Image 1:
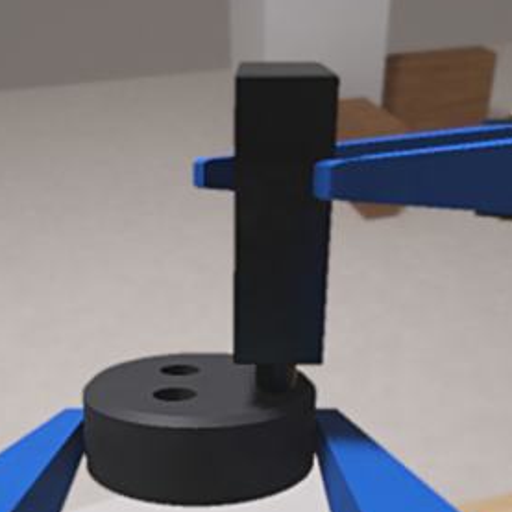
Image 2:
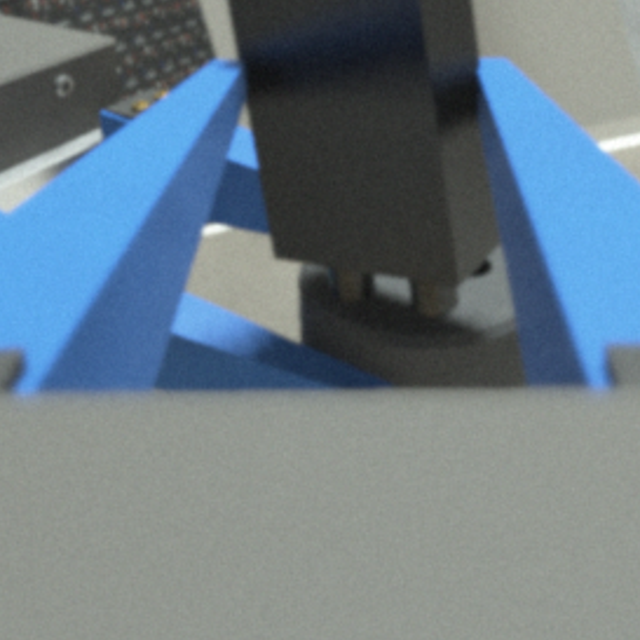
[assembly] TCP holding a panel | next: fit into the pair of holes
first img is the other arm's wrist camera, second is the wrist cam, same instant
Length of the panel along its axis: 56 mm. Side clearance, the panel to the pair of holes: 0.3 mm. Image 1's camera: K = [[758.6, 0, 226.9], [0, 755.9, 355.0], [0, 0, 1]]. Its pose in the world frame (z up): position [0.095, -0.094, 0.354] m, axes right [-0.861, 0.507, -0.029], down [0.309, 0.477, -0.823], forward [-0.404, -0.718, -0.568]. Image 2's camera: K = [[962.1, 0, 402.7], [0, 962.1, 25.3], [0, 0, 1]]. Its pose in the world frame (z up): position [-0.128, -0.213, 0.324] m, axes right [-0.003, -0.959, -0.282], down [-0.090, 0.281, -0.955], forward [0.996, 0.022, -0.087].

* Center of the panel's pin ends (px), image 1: (274, 368)
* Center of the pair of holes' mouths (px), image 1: (177, 381)
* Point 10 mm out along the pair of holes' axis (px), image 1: (176, 331)
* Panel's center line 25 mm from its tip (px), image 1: (278, 245)
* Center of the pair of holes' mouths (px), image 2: (430, 255)
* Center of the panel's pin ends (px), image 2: (394, 300)
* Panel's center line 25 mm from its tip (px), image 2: (372, 159)
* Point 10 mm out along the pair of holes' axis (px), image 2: (430, 206)
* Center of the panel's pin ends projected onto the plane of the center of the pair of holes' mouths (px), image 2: (394, 310)
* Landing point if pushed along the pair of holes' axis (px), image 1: (274, 377)
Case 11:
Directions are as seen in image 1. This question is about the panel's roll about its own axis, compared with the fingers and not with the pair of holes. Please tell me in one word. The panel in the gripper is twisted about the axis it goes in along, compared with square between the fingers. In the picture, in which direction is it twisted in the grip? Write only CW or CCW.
CW
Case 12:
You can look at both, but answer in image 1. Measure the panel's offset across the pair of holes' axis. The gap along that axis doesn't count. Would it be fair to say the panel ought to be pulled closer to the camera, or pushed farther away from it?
pulled
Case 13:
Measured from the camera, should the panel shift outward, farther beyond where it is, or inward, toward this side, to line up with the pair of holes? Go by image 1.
Inward
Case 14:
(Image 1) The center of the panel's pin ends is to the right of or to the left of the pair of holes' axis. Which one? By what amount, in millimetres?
Right, 19.0 mm
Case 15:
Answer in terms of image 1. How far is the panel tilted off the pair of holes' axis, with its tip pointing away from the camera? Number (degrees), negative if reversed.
9.0
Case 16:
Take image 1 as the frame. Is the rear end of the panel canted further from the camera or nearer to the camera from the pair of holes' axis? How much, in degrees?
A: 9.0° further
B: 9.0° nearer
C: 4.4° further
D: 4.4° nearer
B
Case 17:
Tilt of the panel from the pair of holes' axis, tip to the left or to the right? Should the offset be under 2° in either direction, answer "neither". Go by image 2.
Right
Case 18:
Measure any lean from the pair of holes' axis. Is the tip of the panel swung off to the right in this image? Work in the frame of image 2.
Yes.
